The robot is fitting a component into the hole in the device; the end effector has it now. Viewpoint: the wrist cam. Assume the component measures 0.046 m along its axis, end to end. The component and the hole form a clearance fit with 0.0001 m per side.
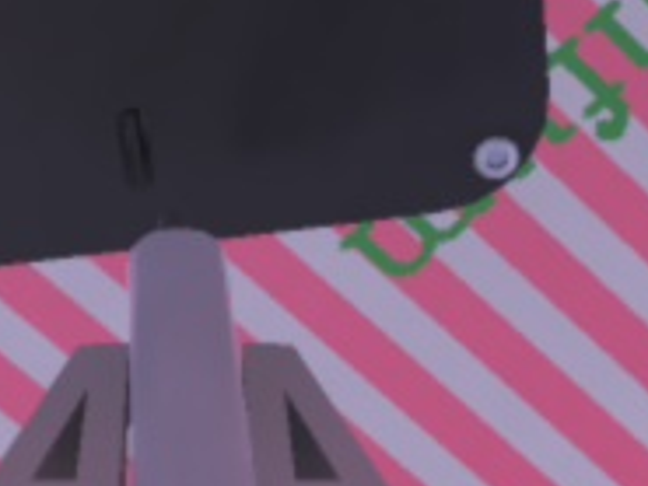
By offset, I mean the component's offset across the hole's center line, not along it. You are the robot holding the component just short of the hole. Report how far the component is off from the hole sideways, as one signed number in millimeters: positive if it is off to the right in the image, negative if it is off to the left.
+3.8 mm

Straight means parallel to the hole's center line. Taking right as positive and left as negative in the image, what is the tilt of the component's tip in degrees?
-2.0°

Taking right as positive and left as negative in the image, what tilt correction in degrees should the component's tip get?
2.0°

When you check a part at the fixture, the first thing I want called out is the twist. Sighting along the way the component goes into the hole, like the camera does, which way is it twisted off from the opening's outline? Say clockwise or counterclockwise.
clockwise

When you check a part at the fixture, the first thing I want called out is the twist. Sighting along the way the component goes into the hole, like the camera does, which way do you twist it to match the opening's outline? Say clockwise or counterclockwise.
counterclockwise

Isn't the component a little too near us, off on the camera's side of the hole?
No

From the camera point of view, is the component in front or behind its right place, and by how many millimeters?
Behind, 1.4 mm

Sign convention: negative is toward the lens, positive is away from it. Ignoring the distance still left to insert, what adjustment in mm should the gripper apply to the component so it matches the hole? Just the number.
-1.4
